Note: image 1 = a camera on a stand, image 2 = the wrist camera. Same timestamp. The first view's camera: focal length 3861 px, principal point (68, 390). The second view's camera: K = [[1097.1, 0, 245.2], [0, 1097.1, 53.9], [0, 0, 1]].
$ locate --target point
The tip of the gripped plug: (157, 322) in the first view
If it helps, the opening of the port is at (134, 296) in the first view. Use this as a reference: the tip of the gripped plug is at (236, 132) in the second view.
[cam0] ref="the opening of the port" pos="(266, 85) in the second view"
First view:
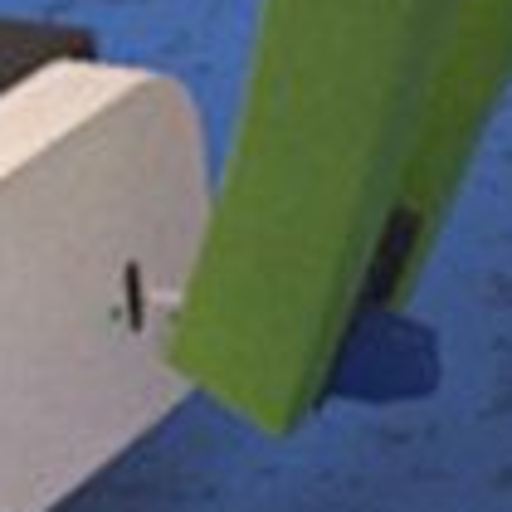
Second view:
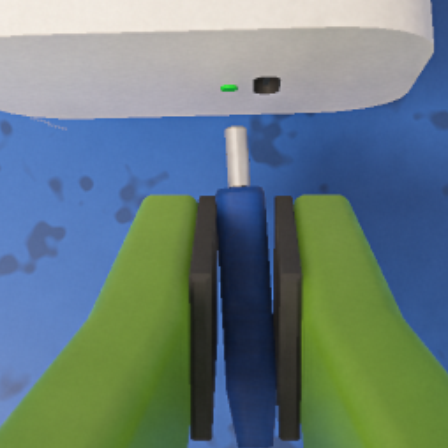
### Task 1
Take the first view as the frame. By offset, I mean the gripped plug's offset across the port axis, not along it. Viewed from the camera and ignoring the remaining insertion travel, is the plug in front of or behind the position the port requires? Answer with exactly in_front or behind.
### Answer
in_front
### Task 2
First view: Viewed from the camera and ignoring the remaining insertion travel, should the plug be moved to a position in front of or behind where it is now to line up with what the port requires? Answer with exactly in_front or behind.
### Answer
behind
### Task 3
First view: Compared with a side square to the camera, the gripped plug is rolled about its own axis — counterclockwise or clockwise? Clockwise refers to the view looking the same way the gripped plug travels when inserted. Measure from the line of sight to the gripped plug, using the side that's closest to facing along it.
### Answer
Counterclockwise
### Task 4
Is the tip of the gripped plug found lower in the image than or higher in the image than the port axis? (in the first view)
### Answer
Lower
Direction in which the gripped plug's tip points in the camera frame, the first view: [-0.85, -0.13, 0.51]
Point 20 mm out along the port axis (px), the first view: (286, 321)
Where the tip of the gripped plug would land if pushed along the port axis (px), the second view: (234, 87)
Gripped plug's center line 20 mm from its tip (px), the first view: (314, 345)
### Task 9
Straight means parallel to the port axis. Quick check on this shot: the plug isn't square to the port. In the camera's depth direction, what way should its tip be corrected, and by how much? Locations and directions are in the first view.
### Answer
Away from the camera, 2°
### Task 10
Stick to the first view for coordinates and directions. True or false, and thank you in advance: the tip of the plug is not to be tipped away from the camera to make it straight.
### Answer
False
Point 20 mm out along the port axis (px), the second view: (272, 260)
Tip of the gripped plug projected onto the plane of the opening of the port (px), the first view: (117, 316)
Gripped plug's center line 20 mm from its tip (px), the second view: (247, 310)
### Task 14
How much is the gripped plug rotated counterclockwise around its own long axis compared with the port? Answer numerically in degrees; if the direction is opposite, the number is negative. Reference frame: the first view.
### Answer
0
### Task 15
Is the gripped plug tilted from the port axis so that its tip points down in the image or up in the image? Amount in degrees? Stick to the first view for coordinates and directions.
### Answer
1° down
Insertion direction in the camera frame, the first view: [-0.83, -0.15, 0.54]
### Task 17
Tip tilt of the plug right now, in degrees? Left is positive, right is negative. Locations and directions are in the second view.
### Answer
+2°
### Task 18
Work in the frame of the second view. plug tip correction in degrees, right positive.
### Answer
2
